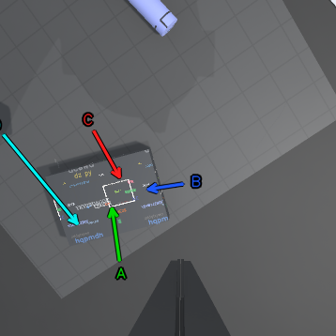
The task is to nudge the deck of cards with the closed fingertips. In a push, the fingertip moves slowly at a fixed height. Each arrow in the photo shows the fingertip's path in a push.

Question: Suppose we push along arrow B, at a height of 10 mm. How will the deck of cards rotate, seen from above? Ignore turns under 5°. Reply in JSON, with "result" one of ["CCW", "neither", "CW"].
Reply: {"result": "neither"}
